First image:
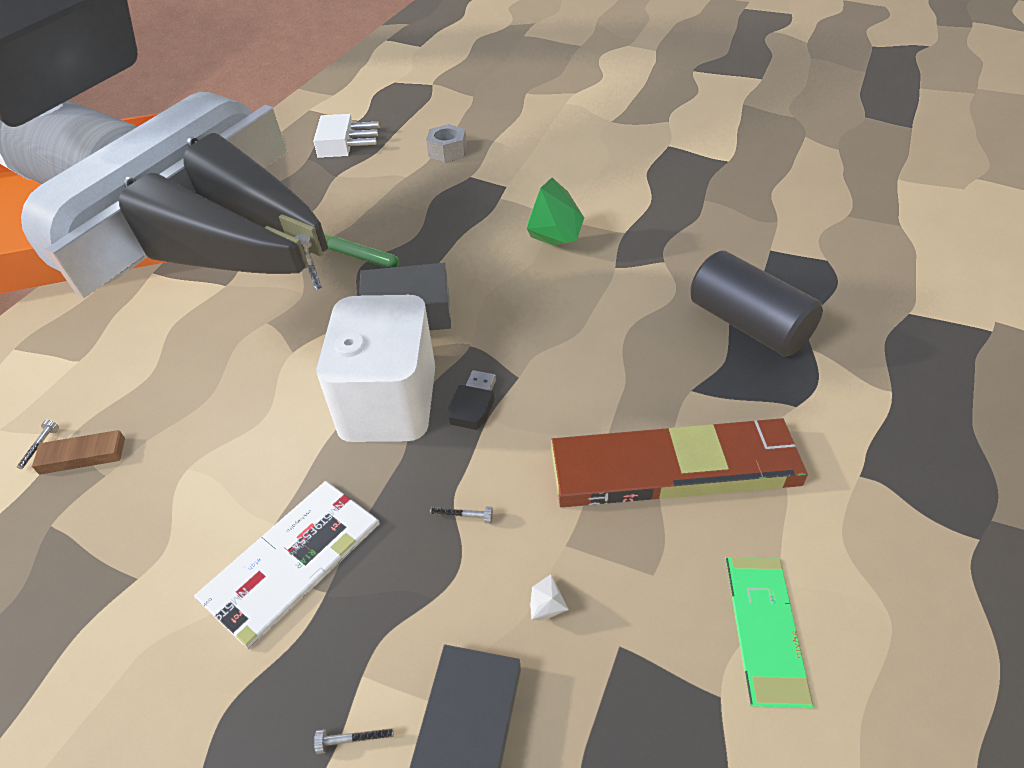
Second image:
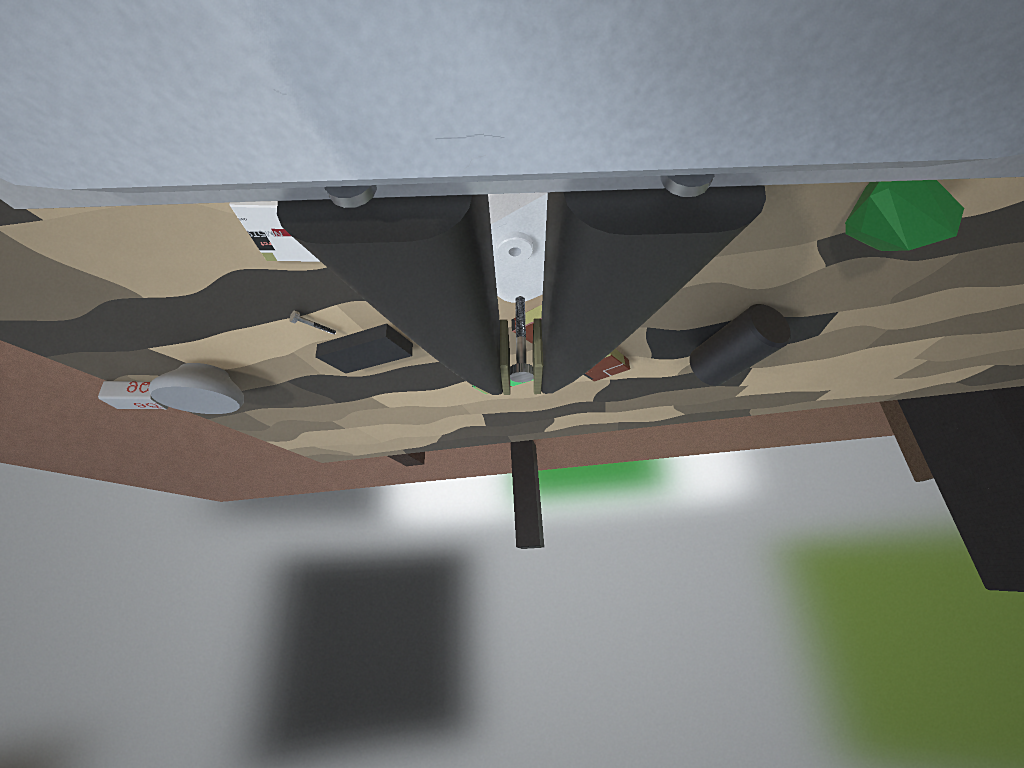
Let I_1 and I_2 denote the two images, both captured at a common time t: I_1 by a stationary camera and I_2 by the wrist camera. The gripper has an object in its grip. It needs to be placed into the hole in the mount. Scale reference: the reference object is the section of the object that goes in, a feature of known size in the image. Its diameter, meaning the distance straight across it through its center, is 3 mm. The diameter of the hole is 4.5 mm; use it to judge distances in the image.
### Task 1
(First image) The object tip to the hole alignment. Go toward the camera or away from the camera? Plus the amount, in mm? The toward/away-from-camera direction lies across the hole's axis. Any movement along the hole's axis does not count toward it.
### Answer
8.0 mm toward
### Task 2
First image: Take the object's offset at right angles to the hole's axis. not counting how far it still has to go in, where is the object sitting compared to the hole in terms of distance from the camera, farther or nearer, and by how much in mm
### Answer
farther, 8.0 mm
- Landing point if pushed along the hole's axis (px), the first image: (332, 334)
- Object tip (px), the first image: (318, 288)
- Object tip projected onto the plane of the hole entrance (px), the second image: (514, 230)
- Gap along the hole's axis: 26.9 mm
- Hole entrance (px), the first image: (348, 342)
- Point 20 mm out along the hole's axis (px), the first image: (339, 308)
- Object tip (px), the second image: (520, 298)
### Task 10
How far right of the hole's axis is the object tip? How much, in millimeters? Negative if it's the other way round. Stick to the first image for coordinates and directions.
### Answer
-5.9
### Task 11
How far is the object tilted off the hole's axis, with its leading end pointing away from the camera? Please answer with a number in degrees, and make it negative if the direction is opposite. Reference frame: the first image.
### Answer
+2.2
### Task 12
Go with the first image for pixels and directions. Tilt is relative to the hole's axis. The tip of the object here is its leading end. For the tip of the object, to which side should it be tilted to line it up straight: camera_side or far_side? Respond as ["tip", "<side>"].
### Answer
["tip", "camera_side"]
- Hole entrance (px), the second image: (514, 251)
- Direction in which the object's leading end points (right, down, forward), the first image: [0.06, 0.64, 0.76]
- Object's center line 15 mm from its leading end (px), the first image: (308, 260)
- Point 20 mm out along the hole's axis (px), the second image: (518, 299)
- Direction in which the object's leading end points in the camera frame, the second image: [-0.01, -0.92, 0.40]
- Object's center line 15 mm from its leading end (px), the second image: (521, 342)
